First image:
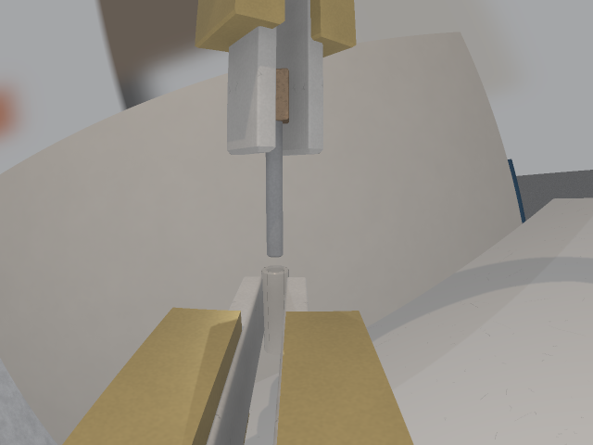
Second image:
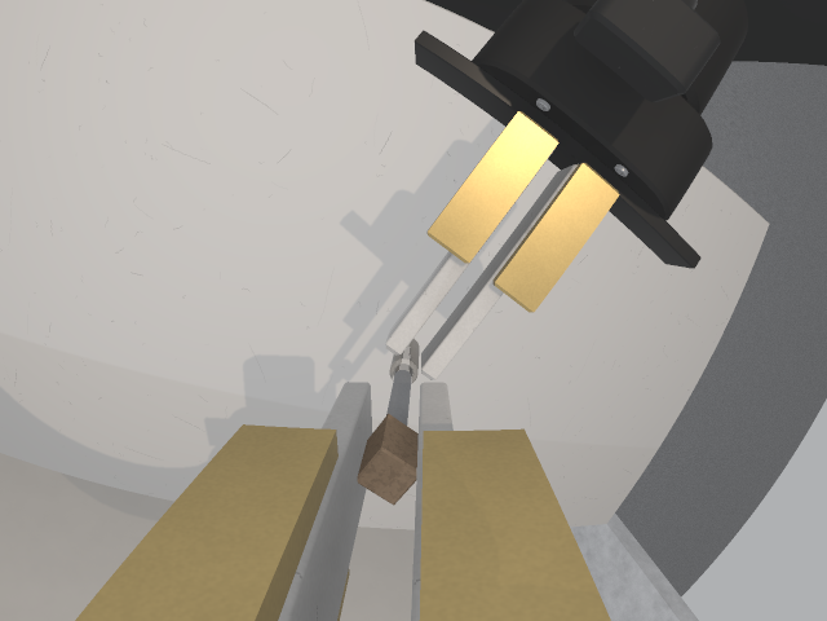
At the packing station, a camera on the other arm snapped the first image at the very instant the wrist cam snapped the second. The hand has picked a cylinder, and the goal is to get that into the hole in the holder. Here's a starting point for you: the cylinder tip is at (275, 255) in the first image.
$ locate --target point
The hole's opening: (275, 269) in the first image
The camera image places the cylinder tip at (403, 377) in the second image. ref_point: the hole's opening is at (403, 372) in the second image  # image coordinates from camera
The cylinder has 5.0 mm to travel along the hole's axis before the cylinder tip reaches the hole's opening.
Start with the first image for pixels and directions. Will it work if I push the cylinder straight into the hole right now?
Yes. It's lined up and straight, so push it straight in.
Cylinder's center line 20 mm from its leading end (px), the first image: (274, 199)
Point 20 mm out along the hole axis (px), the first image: (274, 213)
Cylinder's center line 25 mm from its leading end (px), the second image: (398, 405)
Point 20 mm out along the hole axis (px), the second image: (400, 393)
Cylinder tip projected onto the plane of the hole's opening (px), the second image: (403, 372)
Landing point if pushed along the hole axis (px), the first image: (275, 269)
